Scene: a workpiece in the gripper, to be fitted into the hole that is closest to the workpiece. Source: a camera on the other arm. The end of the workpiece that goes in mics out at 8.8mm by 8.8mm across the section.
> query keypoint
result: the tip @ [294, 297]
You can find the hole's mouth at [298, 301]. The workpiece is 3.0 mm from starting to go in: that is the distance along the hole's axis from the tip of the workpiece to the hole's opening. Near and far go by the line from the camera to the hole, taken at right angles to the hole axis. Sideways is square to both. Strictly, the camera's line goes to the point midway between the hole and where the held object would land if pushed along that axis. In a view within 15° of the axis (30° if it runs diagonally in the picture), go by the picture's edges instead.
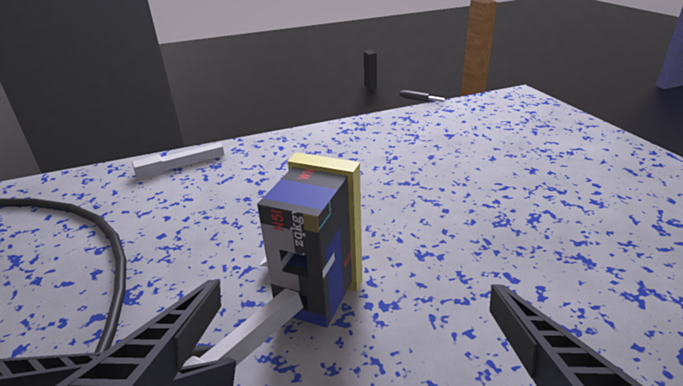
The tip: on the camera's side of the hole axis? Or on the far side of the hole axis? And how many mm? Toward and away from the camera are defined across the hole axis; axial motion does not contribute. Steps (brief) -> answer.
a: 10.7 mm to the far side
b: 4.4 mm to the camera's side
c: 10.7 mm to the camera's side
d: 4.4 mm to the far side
Tip at [294, 297], hole at [298, 301]
Gap along the axis ≈ 3.0 mm
Pushed straight in, it lands at [297, 293]
Its miss has a component of 5.6 px towards the camera
Scale that way ≈ 1.27 px/mm
Offset = 5.6 / 1.27 = 4.4 mm
Final answer: b
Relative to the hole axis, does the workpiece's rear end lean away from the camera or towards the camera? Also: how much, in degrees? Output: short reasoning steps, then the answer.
If it were straight, the workpiece would be seen about 53° from end-on
It's seen about 62° from end-on
Its rear end leans 62 - 53 = 9° away from the camera, so its tip points towards the camera
Final answer: 9° away
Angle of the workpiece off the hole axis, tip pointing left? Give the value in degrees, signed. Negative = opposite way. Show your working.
Tip at [294, 297]
30 mm back along its center line: [246, 337]
If it were straight, that would be at [263, 346]
The difference has a component of 18.3 px left
At about 2.3 px/mm, that's 18.3 / 2.3 = 8.0 mm
Its rear end leans asin(8.0 / 30) = 15° that way, so its tip points right
Final answer: -15
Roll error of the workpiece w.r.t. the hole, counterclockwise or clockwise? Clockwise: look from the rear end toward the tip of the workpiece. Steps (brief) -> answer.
Across its tip, its midline runs from [291, 290] to [296, 305]
Matched to the hole, that would run from [293, 291] to [295, 304]
So it's rolled about 16° counterclockwise
Final answer: Counterclockwise
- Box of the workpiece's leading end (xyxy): [285, 288, 303, 307]
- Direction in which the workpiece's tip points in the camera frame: [0.63, -0.43, 0.65]
